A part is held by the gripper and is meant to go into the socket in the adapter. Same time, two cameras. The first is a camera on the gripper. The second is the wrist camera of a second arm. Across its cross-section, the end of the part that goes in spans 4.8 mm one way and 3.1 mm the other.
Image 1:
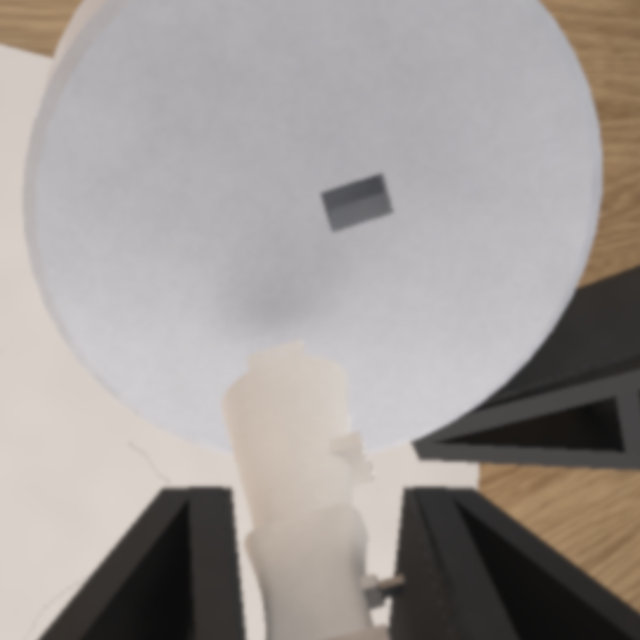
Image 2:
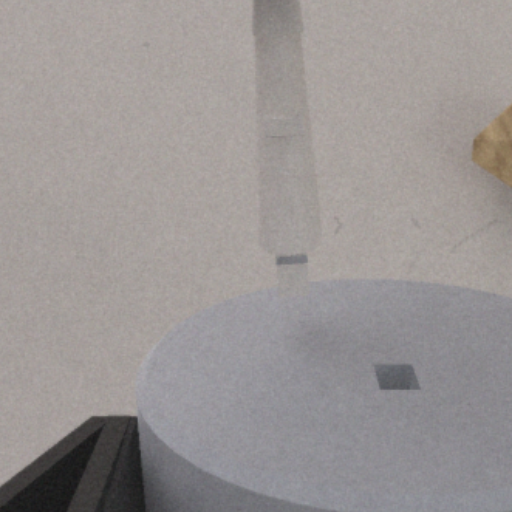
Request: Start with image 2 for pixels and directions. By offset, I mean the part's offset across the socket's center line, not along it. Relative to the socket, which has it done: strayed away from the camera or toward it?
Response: away

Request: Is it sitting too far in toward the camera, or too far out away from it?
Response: Too far out away from it

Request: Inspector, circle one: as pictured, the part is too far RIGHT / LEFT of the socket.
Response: Left

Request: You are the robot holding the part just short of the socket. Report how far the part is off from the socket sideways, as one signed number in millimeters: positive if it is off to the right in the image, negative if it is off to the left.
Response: -10.4 mm

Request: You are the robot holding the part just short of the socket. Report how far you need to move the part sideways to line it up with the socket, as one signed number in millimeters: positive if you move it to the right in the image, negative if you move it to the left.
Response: +10.4 mm

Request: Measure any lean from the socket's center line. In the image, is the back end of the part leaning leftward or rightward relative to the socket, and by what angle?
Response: Leftward, 4°

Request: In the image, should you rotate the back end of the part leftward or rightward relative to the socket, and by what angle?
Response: Rightward, 4°
